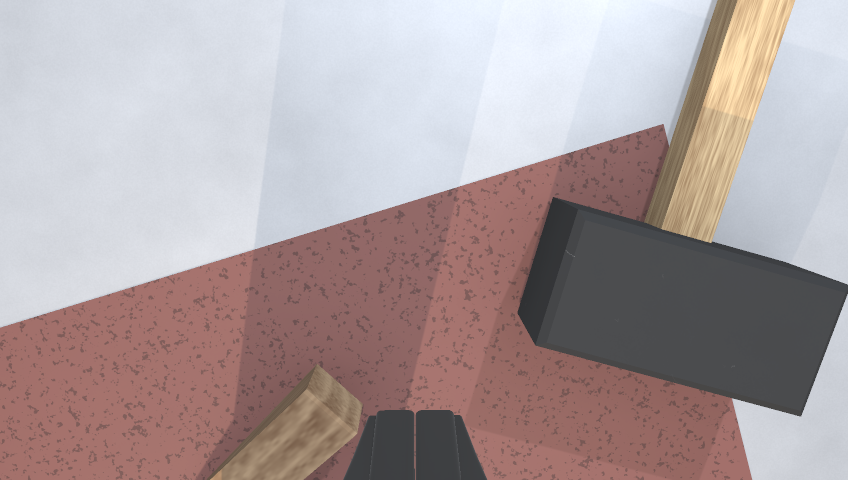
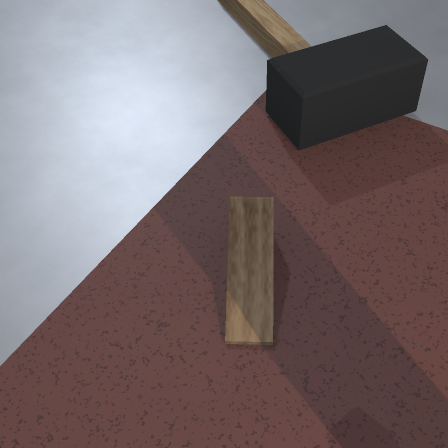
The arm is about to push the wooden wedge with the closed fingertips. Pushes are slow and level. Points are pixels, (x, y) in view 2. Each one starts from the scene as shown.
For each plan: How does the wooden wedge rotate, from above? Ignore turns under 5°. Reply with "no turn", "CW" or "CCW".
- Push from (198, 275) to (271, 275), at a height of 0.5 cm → CCW
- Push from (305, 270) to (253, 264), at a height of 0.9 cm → CW
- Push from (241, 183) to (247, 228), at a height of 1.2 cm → no turn
